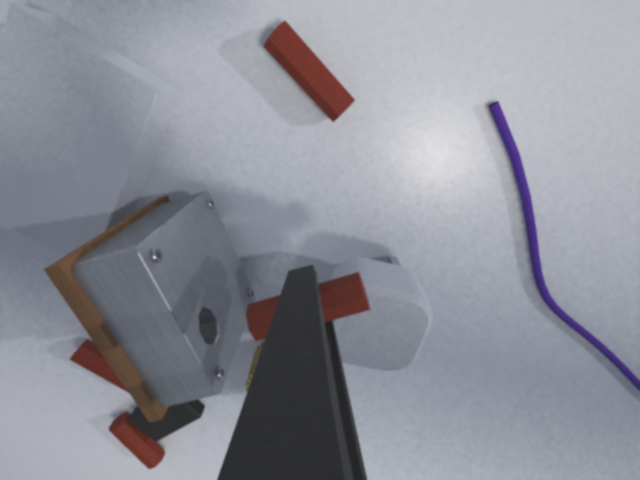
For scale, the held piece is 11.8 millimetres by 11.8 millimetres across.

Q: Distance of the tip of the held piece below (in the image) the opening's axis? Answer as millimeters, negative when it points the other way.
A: 2.6
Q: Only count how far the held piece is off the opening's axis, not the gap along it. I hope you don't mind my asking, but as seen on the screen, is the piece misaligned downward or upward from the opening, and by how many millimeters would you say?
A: Downward, 2.6 mm
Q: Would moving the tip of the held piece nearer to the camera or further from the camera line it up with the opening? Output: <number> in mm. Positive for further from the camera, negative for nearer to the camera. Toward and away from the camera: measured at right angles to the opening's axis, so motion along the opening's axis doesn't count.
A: 5.1
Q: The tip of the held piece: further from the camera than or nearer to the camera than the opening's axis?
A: nearer
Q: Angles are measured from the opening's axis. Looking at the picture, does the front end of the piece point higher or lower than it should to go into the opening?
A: lower
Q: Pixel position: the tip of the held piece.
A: x=254, y=322
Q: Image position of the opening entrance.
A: x=209, y=325
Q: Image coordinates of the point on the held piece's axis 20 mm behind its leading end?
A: x=312, y=305
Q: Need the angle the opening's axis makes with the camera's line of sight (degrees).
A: 62
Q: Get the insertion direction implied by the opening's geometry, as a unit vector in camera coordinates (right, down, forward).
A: [-0.95, 0.27, 0.13]
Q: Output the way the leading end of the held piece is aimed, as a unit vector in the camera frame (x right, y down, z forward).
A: [-0.95, 0.30, 0.14]
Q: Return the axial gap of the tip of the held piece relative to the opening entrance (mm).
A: 18.3
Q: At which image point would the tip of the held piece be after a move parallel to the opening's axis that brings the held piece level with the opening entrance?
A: x=203, y=335
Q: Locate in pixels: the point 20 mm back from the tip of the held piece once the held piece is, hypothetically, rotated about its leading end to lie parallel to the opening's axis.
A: x=313, y=307
